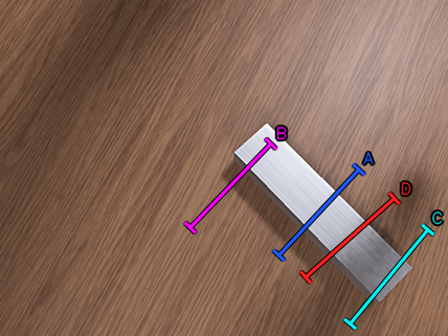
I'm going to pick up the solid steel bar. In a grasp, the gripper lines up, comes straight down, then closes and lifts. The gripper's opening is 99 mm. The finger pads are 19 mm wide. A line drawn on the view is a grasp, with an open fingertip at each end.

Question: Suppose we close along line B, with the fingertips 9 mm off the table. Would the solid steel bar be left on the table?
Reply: Yes
